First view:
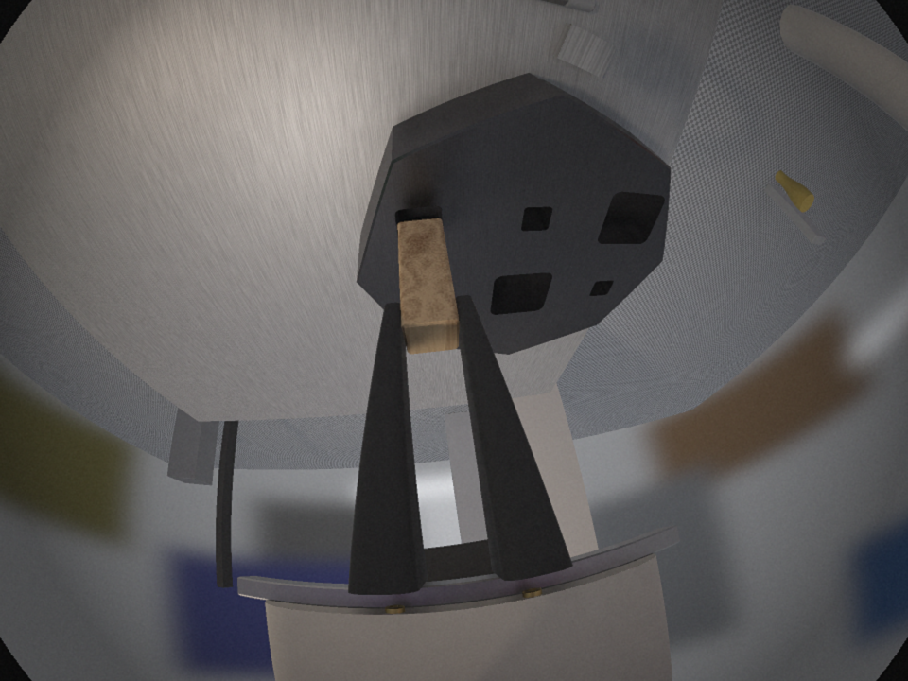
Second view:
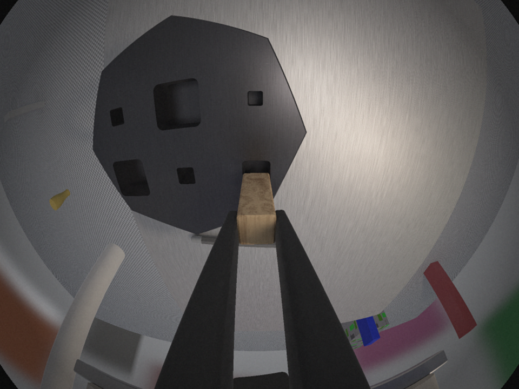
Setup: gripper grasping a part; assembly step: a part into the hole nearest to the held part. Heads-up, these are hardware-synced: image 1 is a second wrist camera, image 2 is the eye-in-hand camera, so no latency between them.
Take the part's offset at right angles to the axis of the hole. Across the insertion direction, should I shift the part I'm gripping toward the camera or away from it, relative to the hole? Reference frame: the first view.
I should shift it away from the camera.

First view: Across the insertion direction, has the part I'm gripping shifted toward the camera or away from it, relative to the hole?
It has shifted toward the camera.

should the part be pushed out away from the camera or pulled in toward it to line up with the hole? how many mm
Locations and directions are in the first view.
pushed out away from the camera, 4 mm

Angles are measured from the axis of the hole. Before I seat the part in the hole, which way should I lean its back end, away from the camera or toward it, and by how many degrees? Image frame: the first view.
Toward the camera, by 2 degrees.
